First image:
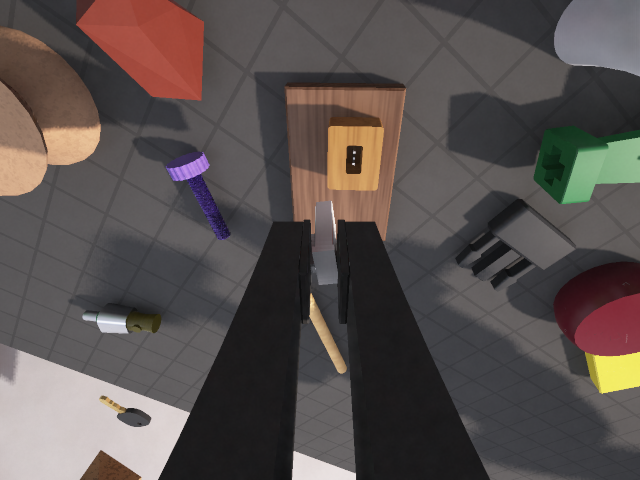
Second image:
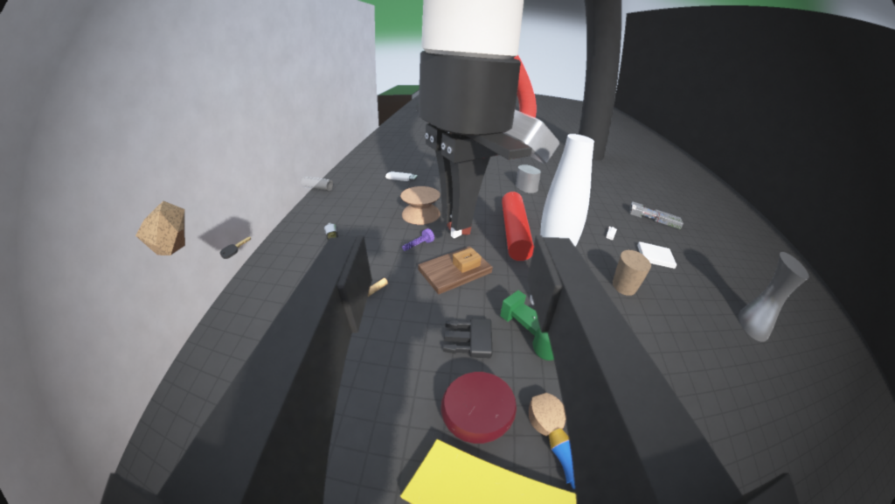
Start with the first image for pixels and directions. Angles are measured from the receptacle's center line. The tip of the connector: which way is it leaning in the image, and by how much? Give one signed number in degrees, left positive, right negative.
3°
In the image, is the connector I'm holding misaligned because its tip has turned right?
No
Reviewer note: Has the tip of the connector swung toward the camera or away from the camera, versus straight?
The tip has swung 2° toward the camera.
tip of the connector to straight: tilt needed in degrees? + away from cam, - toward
+2°
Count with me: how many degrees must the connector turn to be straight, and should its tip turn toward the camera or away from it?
2 degrees, away from the camera.
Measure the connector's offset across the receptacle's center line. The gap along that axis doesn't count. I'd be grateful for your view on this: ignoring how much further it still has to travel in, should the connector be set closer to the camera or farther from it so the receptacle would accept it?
closer
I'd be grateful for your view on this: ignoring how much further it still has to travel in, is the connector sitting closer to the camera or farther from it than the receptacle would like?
farther
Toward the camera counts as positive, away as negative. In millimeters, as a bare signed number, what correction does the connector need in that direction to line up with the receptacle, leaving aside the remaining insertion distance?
7.7
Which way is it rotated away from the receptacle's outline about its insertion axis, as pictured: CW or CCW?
CCW
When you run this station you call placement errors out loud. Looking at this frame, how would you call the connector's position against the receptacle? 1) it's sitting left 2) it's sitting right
1
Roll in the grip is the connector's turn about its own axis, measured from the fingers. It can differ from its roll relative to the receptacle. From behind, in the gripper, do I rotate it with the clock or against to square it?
with
